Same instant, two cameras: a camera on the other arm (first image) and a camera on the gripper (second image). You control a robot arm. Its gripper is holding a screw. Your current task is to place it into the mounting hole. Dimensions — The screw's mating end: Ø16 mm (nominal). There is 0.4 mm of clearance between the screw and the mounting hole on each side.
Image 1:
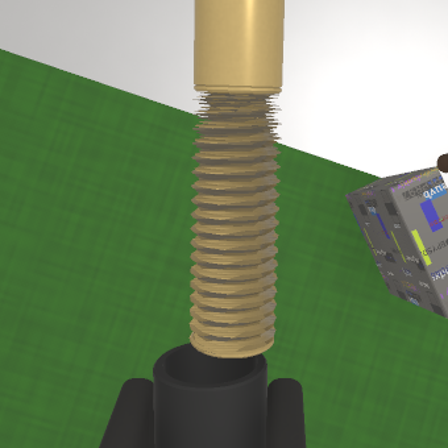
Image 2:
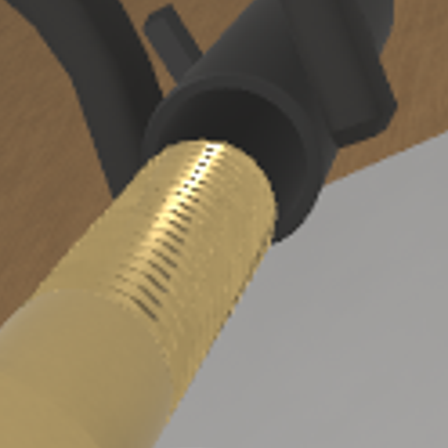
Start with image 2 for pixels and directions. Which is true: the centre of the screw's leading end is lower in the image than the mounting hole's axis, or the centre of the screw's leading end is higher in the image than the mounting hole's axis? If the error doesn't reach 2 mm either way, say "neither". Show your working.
Tip at (207, 207), mounting hole at (230, 162)
Gap along the axis ≈ 2.5 mm
Pushed straight in, it lands at (211, 200)
Its miss has a component of 39.2 px down in the image
Scale that way ≈ 8.86 px/mm
Offset = 39.2 / 8.86 = 4.4 mm
=> lower
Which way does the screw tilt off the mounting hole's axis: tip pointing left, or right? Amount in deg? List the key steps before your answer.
Tip at (207, 207)
50 mm back along its center line: (68, 398)
If it were straight, that would be at (84, 399)
The difference has a component of 16.6 px left
At about 12.06 px/mm, that's 16.6 / 12.06 = 1.4 mm
Its rear end leans asin(1.4 / 50) = 2° that way, so its tip points right
=> right, 2°
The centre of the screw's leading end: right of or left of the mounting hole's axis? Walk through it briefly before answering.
Tip at (207, 207), mounting hole at (230, 162)
Gap along the axis ≈ 2.5 mm
Pushed straight in, it lands at (211, 200)
Its miss has a component of 18.9 px left
Scale that way ≈ 8.95 px/mm
Offset = 18.9 / 8.95 = 2.1 mm
=> left
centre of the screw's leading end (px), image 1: (232, 341)
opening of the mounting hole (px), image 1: (210, 362)
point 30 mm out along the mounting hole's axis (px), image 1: (209, 196)
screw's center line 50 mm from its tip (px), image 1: (238, 67)
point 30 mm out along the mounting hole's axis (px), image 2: (171, 254)
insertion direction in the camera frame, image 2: [0.25, -0.09, 0.96]
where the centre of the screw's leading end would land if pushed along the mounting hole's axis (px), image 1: (232, 354)
